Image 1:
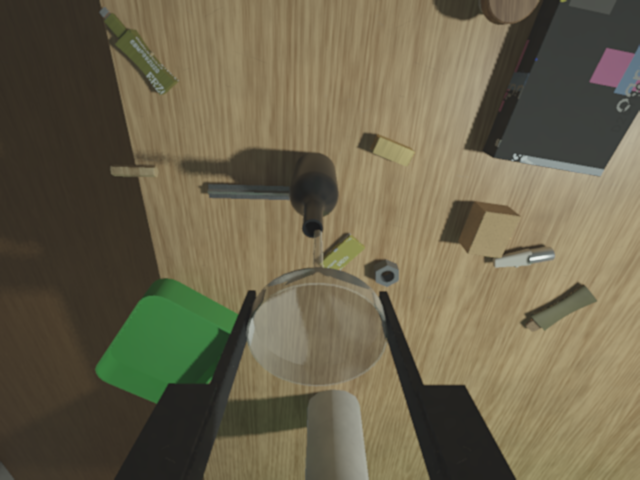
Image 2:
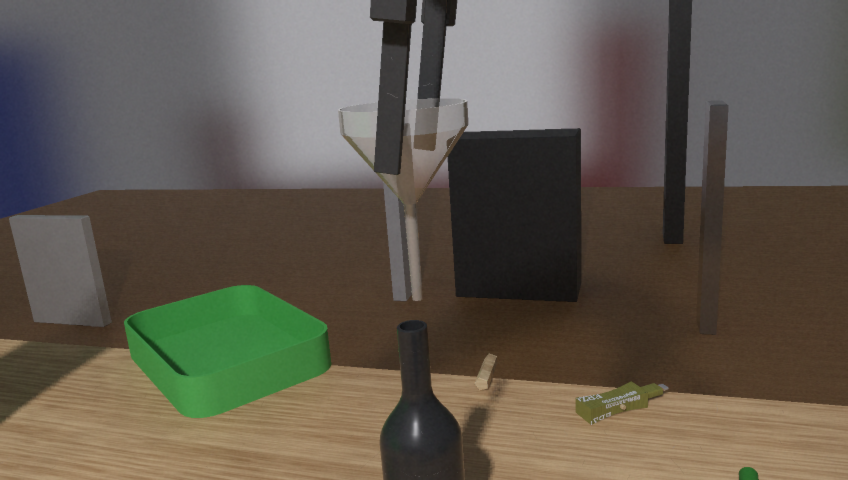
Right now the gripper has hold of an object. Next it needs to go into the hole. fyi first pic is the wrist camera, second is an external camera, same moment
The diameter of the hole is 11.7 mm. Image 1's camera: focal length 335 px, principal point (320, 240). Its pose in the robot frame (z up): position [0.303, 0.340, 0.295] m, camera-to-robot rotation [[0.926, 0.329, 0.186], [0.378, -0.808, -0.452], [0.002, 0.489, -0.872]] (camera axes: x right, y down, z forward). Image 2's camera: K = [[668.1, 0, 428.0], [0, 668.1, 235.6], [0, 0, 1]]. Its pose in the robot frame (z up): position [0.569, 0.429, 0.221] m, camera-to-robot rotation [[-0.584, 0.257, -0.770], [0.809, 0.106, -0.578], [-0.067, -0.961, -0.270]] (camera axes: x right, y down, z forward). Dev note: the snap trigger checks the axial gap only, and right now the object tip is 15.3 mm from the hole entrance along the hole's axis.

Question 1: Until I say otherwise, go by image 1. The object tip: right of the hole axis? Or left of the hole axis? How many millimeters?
right, 3.6 mm
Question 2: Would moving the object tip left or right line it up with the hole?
left
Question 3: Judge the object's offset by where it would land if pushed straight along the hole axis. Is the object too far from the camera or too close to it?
Too close to the camera, by 5.0 mm.
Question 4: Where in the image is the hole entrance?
(312, 229)
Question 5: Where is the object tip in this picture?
(318, 233)
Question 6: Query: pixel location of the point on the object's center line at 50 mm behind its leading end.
(317, 280)
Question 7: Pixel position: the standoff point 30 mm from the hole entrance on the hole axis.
(311, 252)
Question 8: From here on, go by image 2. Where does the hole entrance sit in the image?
(411, 325)
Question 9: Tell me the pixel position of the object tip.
(417, 298)
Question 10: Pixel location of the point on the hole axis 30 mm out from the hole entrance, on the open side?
(407, 266)
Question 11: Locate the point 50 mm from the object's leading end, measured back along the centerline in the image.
(409, 194)
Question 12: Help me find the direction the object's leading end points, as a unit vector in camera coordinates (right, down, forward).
[0.07, 0.96, 0.27]
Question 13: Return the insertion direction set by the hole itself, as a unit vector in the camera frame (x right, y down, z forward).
[0.07, 0.96, 0.27]
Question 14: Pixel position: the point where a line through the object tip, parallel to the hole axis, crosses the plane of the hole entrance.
(419, 329)
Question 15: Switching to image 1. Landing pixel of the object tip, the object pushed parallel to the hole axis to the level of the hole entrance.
(318, 222)
